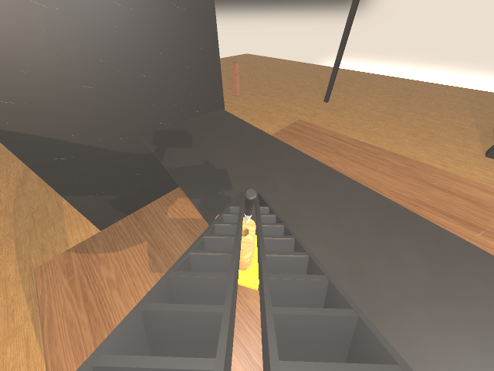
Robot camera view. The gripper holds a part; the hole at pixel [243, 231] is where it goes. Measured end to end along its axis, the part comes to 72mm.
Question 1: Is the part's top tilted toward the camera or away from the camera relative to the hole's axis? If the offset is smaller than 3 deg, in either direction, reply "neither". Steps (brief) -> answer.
If it were straight, the part would be seen about 33° from end-on
It's seen about 15° from end-on
Its top leans 33 - 15 = 18° toward the camera, so its leading end points away from the camera
So: toward
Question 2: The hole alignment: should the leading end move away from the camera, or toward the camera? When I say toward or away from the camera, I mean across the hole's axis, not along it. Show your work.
Leading end at (247, 223), hole at (243, 231)
Gap along the axis ≈ 0.4 mm
Pushed straight in, it lands at (247, 223)
Its miss has a component of 8.3 px away from the camera
Scale that way ≈ 0.88 px/mm
Offset = 8.3 / 0.88 = 9.4 mm
So: toward
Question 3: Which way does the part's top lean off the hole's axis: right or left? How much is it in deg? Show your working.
Leading end at (247, 223)
50 mm back along its center line: (249, 205)
If it were straight, that would be at (246, 188)
The difference has a component of 1.9 px right
At about 1.28 px/mm, that's 1.9 / 1.28 = 1.5 mm
Its top leans asin(1.5 / 50) = 2° that way, so its leading end points left
So: right, 2 deg
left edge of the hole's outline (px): (237, 231)
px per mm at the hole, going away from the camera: 0.9
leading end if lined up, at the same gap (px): (243, 231)
